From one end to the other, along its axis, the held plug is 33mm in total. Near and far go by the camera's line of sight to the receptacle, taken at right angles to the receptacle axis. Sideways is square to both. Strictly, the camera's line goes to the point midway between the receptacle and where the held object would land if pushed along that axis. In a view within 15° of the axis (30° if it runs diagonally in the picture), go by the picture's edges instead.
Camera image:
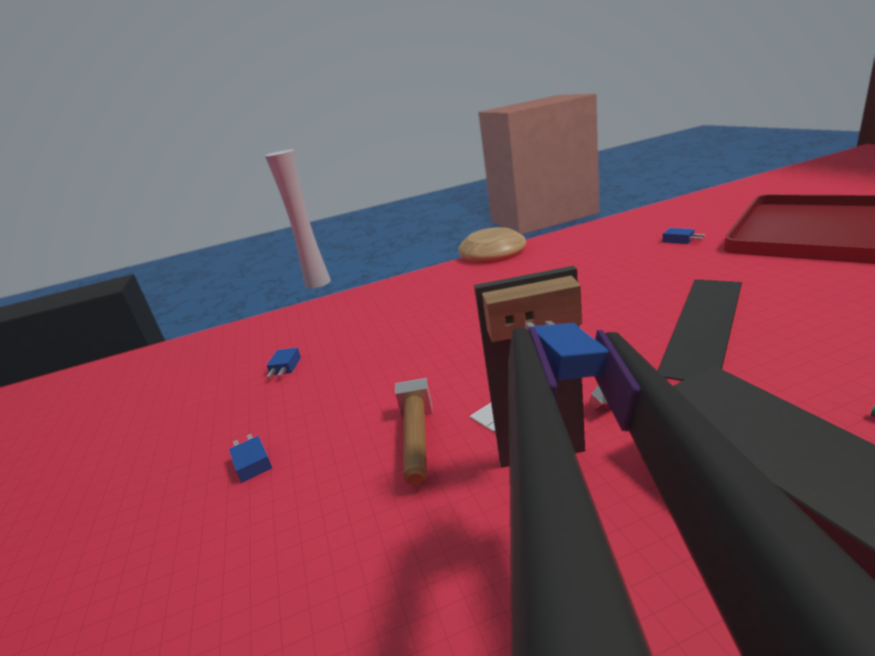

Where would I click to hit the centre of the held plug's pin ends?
(537, 324)
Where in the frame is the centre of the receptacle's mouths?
(519, 318)
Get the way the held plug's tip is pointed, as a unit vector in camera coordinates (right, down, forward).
[-0.26, -0.40, 0.88]
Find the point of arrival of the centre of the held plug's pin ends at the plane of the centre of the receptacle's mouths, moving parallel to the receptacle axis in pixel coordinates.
(530, 312)
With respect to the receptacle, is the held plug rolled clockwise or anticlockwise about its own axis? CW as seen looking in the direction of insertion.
clockwise
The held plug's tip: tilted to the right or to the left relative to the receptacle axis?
left
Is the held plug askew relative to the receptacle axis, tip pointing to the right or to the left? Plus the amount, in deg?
left, 9 deg
